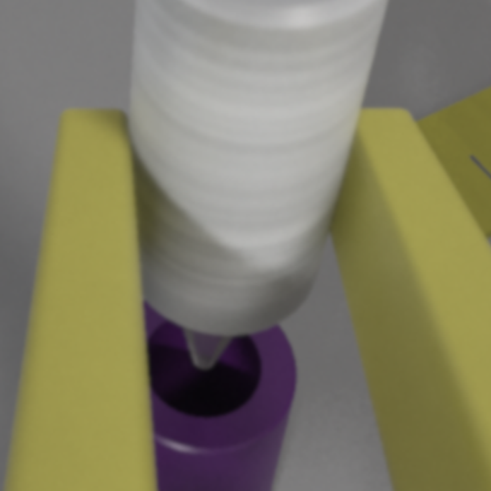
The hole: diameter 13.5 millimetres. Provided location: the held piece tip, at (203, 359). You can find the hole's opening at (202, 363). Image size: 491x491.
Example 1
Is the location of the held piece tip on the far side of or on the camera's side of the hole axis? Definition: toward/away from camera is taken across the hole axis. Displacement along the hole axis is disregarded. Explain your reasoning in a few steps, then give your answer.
Tip at (203, 359), hole at (202, 363)
Gap along the axis ≈ 2.0 mm
Pushed straight in, it lands at (202, 368)
Its miss has a component of 5.1 px towards the camera
Scale that way ≈ 7.86 px/mm
Offset = 5.1 / 7.86 = 0.6 mm
Answer: camera's side
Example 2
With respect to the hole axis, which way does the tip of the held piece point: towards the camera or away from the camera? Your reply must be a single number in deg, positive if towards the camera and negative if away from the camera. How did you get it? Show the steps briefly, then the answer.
If it were straight, the held piece would be seen about 31° from end-on
It's seen about 30° from end-on
Its upper end leans 31 - 30 = 1° towards the camera, so its tip points away from the camera
Answer: -1
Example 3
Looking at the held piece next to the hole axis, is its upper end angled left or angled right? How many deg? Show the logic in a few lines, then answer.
Tip at (203, 359)
50 mm back along its center line: (250, 52)
If it were straight, that would be at (246, 47)
The difference has a component of 4.4 px right
At about 12.06 px/mm, that's 4.4 / 12.06 = 0.4 mm
Its upper end leans asin(0.4 / 50) = 0° that way
Answer: 0°
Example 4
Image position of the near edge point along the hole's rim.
(194, 416)
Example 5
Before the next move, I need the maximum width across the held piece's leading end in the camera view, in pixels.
21
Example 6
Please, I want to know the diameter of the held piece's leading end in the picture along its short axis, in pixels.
19
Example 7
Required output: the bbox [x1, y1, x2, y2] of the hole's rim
[143, 311, 261, 417]
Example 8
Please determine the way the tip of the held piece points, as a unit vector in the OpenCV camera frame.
[-0.01, 0.70, 0.71]
